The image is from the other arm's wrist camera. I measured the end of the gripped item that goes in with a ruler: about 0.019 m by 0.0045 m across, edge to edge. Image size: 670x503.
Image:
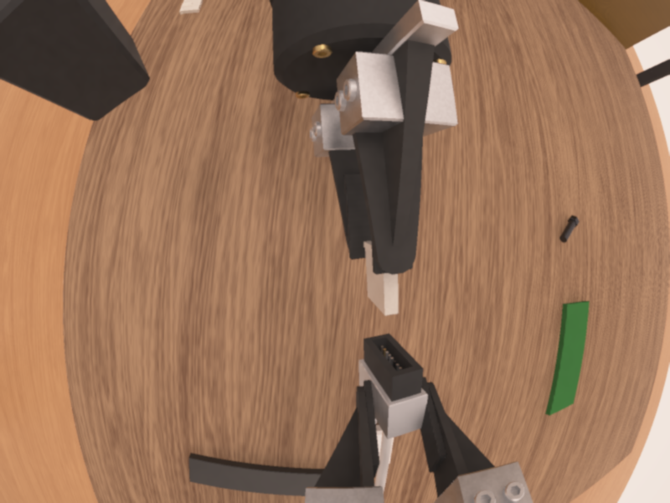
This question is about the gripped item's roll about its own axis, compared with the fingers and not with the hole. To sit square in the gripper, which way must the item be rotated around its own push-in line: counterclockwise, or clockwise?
It must be rotated counterclockwise, by 4 degrees.
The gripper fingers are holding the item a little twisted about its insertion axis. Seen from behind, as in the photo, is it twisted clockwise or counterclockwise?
Clockwise
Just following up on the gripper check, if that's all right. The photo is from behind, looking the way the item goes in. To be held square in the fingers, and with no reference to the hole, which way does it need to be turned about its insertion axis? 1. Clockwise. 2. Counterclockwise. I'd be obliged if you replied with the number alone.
2
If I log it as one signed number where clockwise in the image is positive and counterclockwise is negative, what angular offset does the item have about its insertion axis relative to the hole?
4°
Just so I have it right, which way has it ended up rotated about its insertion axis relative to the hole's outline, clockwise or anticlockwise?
Clockwise
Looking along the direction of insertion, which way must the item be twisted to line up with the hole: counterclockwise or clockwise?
counterclockwise
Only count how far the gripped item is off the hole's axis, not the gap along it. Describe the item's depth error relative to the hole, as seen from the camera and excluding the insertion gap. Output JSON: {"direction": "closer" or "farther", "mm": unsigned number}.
{"direction": "farther", "mm": 13.0}
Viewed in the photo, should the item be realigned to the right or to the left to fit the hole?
Right
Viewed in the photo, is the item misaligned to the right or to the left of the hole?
Left
